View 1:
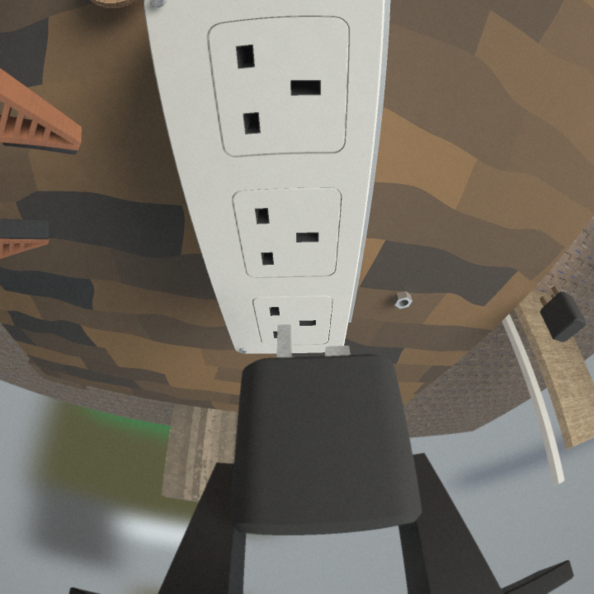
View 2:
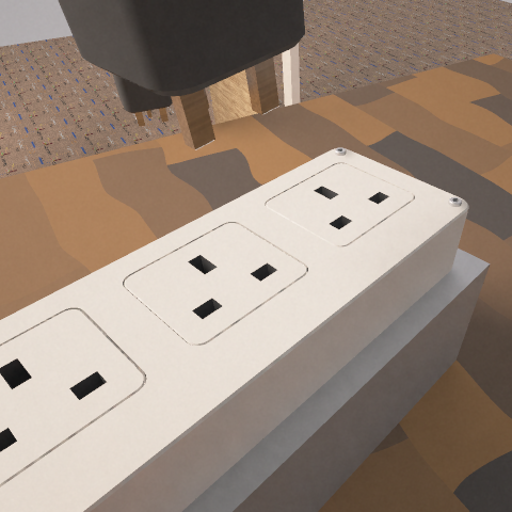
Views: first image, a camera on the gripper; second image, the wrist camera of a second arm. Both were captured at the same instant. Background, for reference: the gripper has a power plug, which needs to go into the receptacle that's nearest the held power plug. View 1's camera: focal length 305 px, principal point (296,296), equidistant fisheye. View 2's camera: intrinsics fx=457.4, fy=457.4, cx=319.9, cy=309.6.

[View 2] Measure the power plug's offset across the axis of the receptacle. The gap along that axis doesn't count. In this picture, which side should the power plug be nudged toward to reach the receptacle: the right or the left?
It should be nudged toward the left.

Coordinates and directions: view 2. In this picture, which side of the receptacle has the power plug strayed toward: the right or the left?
It has strayed toward the right.

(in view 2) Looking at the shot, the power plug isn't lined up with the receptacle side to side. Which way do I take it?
Left

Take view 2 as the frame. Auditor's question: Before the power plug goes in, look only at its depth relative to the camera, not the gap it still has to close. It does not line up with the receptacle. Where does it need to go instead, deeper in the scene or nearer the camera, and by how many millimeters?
Nearer the camera, 14.6 mm

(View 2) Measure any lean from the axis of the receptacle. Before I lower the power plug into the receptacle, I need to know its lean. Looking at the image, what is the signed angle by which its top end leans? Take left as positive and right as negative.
4.4°

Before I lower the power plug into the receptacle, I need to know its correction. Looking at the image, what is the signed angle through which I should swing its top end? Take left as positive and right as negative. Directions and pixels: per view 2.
-4.4°

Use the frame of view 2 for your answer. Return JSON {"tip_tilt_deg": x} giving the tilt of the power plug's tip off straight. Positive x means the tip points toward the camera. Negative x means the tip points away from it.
{"tip_tilt_deg": -2.2}

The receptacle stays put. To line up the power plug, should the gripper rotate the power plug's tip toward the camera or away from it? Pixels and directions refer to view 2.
Rotate the tip 2.2° toward the camera.
